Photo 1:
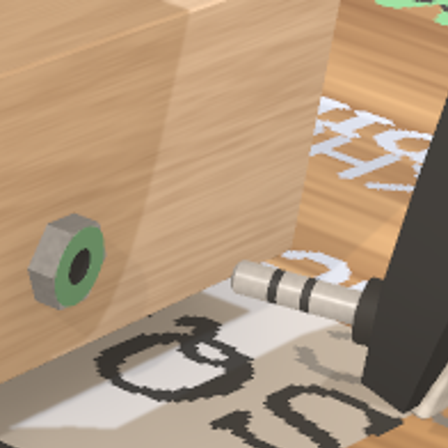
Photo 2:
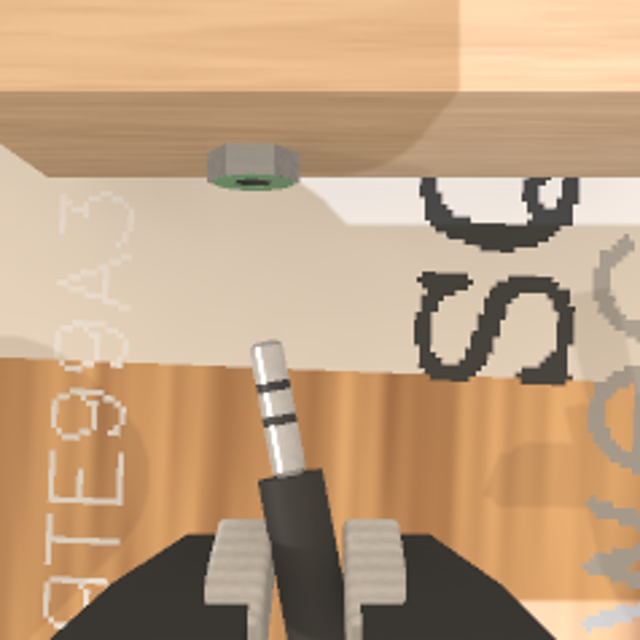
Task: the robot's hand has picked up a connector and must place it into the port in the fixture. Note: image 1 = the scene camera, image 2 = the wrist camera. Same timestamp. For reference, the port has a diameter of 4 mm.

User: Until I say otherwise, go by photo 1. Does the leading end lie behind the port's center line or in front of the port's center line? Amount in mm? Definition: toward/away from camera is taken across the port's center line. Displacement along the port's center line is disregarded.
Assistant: 0.5 mm in front
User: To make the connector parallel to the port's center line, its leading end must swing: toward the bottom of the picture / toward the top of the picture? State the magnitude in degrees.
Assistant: 6 degrees up
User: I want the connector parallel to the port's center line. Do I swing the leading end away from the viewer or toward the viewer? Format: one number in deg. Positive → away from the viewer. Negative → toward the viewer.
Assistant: 9
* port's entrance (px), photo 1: [79, 266]
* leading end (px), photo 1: [235, 275]
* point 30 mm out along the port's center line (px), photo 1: [322, 362]
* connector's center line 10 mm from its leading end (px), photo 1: [327, 300]
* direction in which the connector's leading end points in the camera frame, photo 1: [-0.87, -0.30, 0.39]
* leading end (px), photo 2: [265, 342]
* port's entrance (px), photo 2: [253, 182]
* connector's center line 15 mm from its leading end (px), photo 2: [291, 484]
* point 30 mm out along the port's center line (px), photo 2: [253, 458]
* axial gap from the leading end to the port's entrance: 17.5 mm
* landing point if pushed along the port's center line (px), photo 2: [265, 173]
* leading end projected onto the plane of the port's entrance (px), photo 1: [94, 221]
